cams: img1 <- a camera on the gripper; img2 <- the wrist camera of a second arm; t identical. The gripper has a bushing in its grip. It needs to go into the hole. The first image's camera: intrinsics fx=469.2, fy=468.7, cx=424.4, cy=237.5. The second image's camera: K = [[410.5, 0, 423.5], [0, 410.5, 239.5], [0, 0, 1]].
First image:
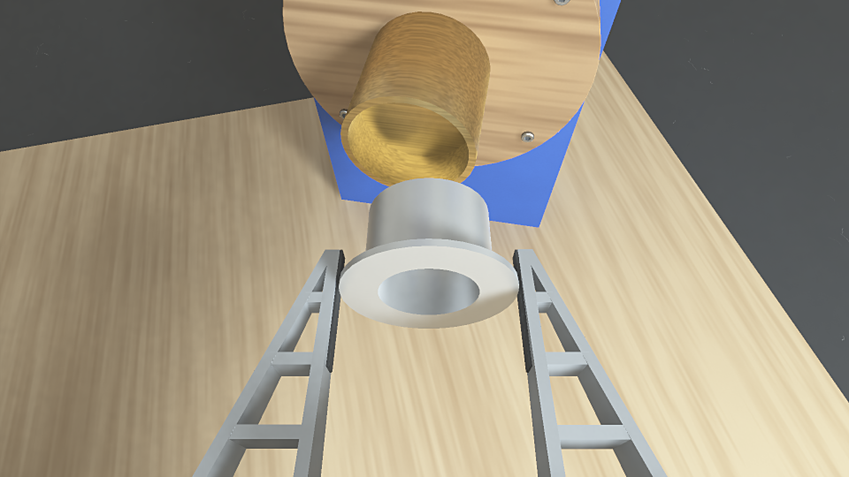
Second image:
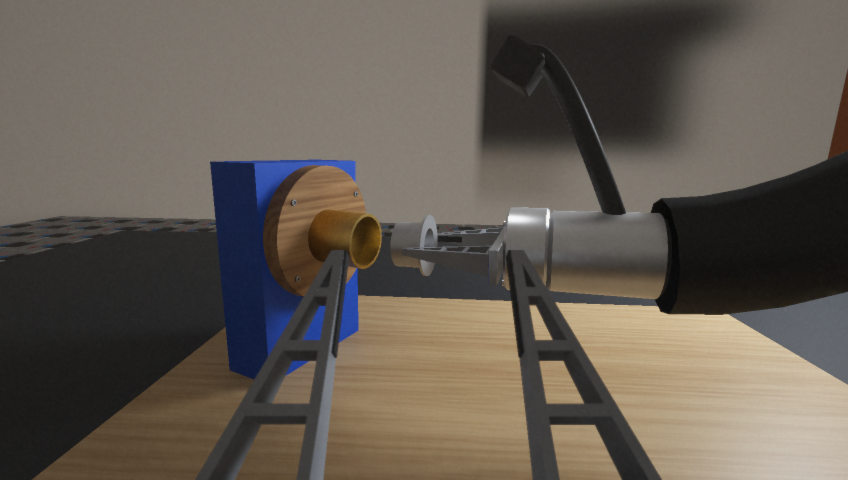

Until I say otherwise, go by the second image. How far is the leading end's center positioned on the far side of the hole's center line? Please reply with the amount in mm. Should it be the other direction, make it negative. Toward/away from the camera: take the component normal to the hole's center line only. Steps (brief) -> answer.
The second image: leading end at [398, 244], hole at [366, 241]
The first image: leading end at [428, 217], hole at [407, 150]
Let g be the gap along the axis, d the offset away from the second image's camera, and s the offset downward in the second image
s ≈ -1.4 mm
In the second image it looks 25.9 mm out along the axis: 0.82 g + 0.57 d = 25.9
In the first image it looks 11.2 mm across the axis (right is positive): 1.0 d - 0.05 s = 11.2
Solving: g = 23.8 mm, d = 11.1 mm
So: 11.1
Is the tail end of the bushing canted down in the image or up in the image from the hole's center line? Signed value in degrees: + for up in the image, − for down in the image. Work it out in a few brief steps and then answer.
Leading end at [398, 244]
20 mm back along its center line: [422, 245]
If it were straight, that would be at [420, 247]
The difference has a component of 2.0 px up in the image
At about 1.27 px/mm, that's 2.0 / 1.27 = 1.6 mm
Its tail end leans asin(1.6 / 20) = 5° that way, so its leading end points down in the image
So: 5
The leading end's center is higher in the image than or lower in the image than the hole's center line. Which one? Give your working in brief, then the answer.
Leading end at [398, 244], hole at [366, 241]
Gap along the axis ≈ 23.7 mm
Pushed straight in, it lands at [374, 240]
Its miss has a component of 1.7 px up in the image
Scale that way ≈ 1.22 px/mm
Offset = 1.7 / 1.22 = 1.4 mm
So: higher
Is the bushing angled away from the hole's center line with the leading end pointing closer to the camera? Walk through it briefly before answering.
If it were straight, the bushing would be seen about 60° from end-on
It's seen about 69° from end-on
Its tail end leans 69 - 60 = 9° farther from the camera, so its leading end points closer to the camera
So: yes
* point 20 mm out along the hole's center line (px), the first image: [394, 199]
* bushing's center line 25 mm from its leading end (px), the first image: [428, 291]
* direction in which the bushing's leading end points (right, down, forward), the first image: [0.00, -0.83, 0.55]
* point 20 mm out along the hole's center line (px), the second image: [387, 244]
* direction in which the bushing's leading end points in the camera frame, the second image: [-0.95, -0.05, 0.29]
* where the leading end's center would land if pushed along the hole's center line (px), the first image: [441, 158]
